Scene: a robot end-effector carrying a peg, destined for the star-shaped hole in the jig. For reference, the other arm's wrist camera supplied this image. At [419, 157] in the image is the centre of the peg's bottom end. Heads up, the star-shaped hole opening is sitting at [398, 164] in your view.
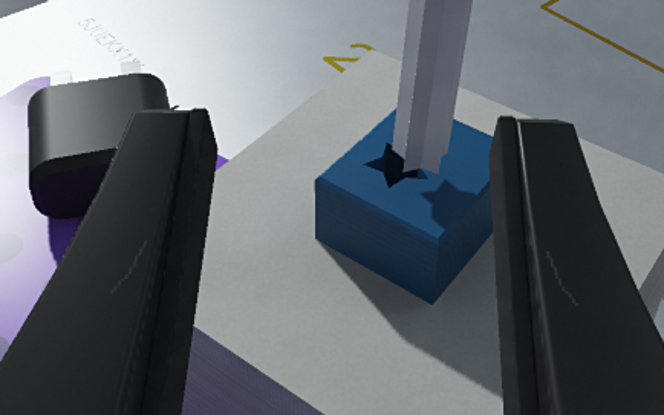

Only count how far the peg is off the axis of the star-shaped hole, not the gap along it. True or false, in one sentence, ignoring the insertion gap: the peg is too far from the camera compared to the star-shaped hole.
False, it is not too far from the camera.
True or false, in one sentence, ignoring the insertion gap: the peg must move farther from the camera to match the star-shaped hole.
True, it must move farther from the camera.
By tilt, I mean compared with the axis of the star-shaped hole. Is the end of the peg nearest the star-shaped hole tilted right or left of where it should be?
left
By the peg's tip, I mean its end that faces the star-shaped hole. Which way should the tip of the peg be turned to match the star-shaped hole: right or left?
Right
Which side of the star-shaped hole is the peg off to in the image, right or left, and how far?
Right, 4 mm
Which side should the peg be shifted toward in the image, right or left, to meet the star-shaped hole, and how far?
Left, 4 mm
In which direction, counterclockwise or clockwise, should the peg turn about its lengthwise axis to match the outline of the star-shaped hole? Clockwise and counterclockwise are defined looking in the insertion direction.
Counterclockwise
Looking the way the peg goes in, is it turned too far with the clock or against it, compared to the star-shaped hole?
With it
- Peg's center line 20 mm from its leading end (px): [431, 75]
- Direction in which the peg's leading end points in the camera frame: [-0.07, 0.80, 0.60]
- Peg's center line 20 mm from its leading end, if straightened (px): [426, 74]
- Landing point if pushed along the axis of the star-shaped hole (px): [418, 174]
